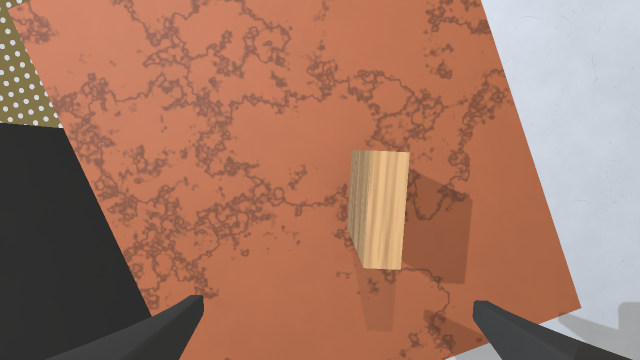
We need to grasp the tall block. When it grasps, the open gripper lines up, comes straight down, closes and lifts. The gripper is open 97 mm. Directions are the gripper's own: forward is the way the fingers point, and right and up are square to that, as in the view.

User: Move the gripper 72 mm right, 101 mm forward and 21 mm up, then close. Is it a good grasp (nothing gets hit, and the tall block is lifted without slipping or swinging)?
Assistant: No

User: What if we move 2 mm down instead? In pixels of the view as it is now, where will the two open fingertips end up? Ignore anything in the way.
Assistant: [203, 310] and [472, 315]
